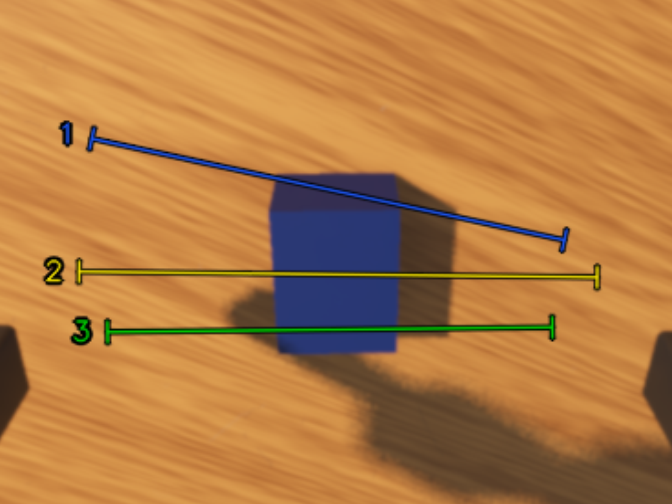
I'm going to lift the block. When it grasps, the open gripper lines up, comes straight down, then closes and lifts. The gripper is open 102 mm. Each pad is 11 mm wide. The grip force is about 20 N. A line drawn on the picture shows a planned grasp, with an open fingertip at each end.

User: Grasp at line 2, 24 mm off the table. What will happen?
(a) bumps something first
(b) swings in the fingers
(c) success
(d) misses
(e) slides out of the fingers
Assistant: d
